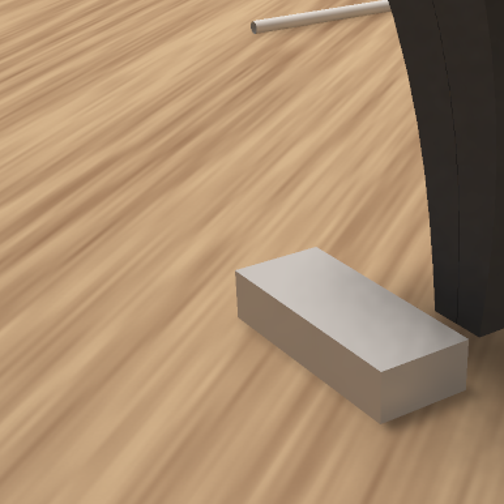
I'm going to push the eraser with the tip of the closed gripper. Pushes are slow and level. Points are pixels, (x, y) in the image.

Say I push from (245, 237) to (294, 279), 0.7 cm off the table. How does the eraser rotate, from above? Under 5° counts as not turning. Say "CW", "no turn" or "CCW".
no turn
